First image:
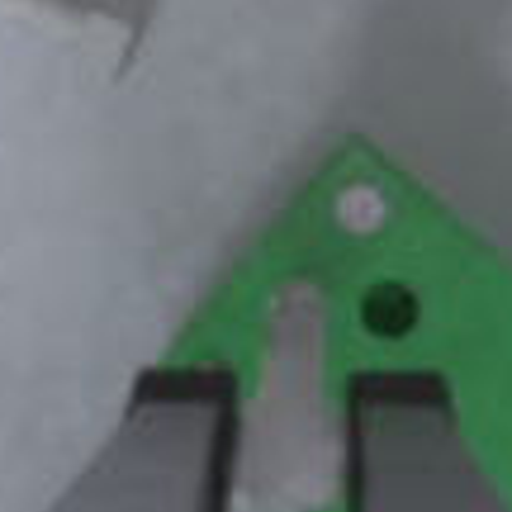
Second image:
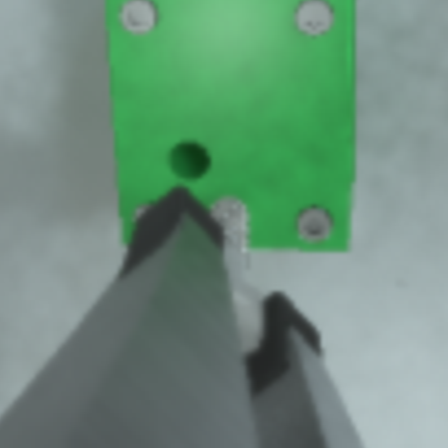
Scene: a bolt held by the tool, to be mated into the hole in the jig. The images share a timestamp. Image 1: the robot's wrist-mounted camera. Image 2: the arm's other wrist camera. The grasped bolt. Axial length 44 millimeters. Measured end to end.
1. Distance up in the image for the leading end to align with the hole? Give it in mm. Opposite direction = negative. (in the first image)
-0.7
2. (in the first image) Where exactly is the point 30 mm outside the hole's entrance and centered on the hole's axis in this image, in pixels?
x=401, y=361
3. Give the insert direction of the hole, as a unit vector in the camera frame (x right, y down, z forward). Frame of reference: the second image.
[0.10, -0.40, 0.91]
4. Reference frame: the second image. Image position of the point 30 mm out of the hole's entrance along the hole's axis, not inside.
x=152, y=244
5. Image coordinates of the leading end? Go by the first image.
x=296, y=306
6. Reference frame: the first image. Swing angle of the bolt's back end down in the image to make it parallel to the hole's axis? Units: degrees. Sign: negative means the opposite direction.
-9
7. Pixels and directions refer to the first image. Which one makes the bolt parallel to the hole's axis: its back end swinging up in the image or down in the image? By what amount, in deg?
Up, 9°
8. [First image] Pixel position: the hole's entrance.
x=390, y=310
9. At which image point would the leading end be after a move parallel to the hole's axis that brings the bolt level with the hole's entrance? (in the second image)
x=230, y=210
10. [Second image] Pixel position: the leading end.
x=229, y=214
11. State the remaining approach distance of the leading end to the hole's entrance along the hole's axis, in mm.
1.6 mm
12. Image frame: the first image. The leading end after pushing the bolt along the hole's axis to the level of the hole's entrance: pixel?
x=296, y=304
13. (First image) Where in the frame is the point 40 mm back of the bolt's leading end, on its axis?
x=289, y=449
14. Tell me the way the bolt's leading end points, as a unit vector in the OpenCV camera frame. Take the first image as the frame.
[-0.01, -0.30, 0.95]
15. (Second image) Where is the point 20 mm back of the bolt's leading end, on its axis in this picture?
x=226, y=259
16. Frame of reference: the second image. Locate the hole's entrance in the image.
x=189, y=160
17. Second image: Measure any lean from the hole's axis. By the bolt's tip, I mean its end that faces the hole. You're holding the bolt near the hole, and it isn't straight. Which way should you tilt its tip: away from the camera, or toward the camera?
toward
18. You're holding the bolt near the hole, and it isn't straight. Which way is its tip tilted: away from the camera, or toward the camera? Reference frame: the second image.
away
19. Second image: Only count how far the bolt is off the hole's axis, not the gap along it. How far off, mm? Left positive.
-8.8 mm
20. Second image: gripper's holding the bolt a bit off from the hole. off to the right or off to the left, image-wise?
to the right
